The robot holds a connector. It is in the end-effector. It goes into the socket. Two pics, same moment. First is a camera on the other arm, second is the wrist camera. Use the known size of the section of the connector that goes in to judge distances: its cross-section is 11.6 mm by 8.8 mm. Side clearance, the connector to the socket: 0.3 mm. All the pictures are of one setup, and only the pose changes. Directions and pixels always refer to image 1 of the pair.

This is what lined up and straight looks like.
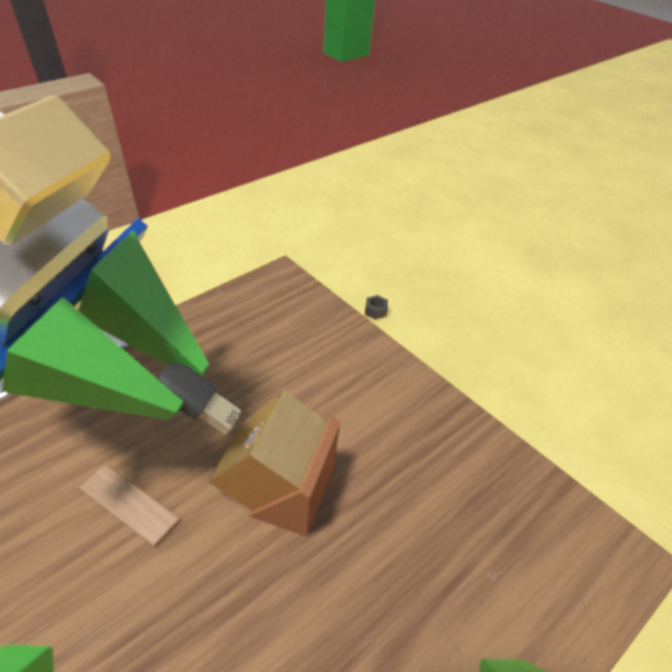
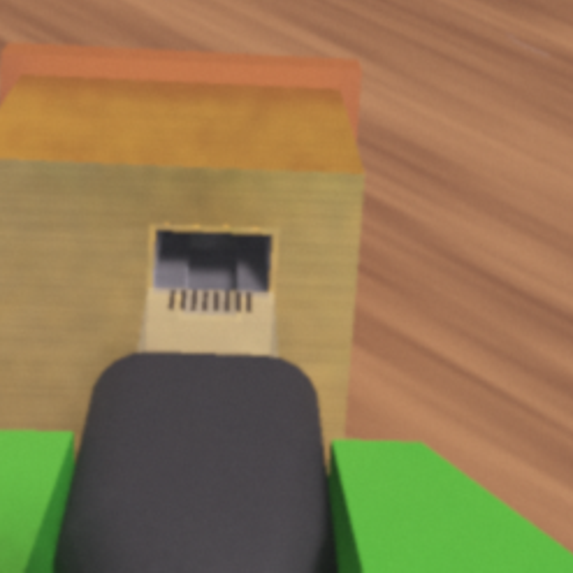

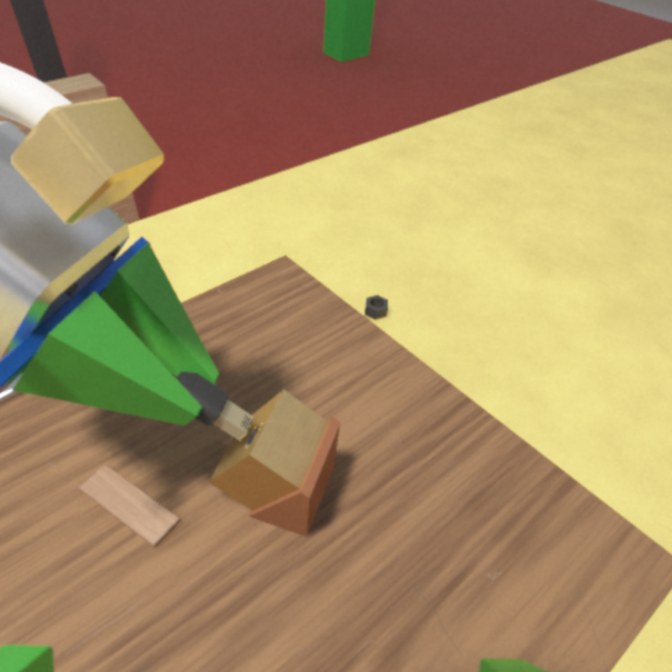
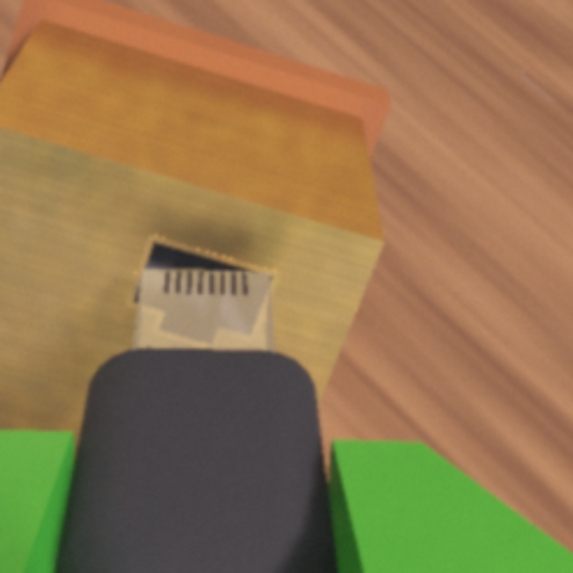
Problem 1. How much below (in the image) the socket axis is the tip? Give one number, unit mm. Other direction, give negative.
-1.2
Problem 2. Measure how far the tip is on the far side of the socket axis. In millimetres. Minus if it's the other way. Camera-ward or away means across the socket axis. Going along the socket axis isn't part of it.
-1.8
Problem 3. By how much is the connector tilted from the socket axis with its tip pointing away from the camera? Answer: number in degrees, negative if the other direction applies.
2
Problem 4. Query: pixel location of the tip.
(246, 428)
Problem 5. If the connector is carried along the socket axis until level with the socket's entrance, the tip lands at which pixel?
(255, 434)
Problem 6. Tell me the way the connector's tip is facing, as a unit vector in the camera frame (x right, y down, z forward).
[0.78, 0.54, 0.33]

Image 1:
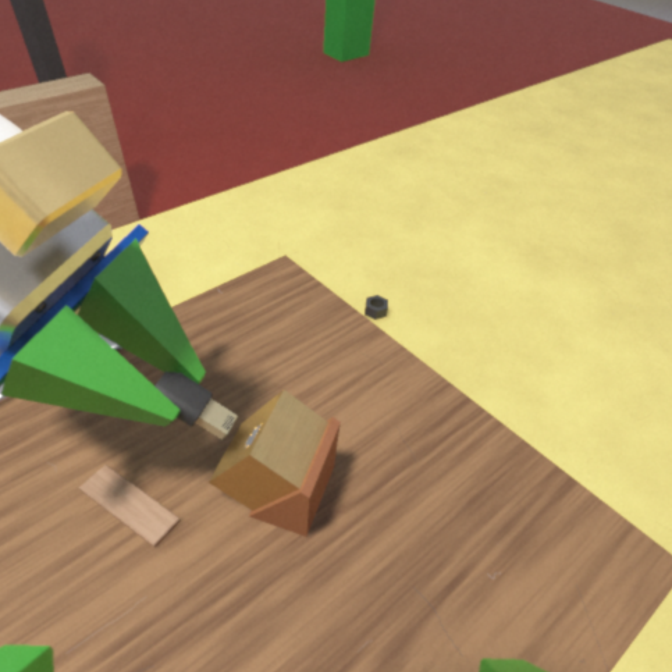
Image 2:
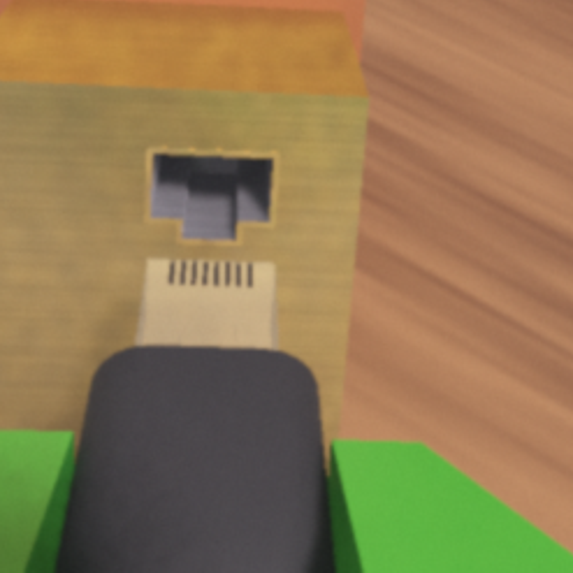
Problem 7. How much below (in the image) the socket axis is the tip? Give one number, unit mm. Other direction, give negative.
2.9
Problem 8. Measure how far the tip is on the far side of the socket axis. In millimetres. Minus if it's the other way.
4.1
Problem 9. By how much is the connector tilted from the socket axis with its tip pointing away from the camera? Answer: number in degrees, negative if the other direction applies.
-4
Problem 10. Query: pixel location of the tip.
(230, 427)
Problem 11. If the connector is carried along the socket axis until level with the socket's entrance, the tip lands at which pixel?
(248, 440)
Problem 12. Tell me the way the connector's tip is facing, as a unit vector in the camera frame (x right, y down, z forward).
[0.81, 0.54, 0.23]

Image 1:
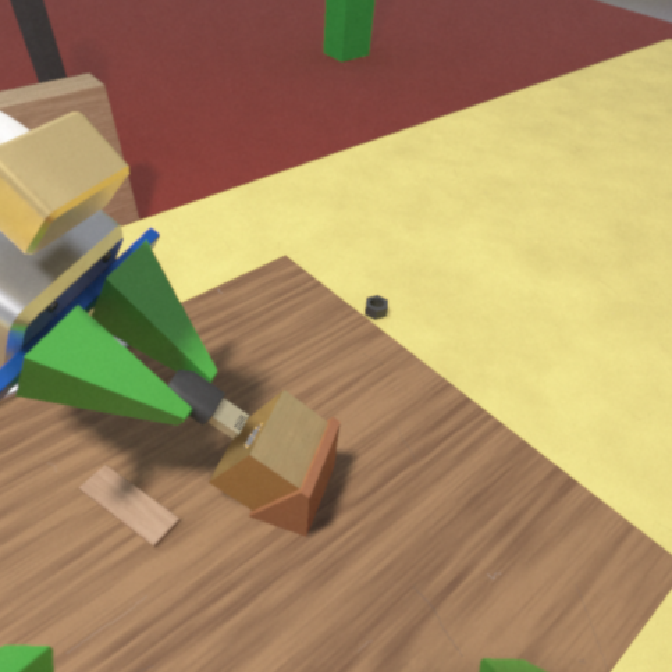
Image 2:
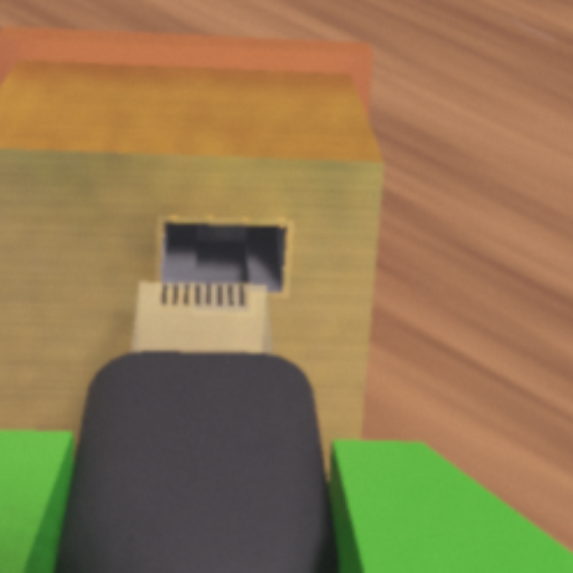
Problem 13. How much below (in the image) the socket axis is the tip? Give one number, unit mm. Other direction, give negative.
-0.3
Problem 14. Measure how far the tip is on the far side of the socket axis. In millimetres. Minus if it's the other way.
3.2
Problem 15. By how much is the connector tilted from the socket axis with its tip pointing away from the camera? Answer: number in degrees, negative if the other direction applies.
-1
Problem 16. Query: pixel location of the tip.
(241, 427)
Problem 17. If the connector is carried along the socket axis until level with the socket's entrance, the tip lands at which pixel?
(252, 434)
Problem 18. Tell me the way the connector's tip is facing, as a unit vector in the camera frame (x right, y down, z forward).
[0.79, 0.55, 0.28]
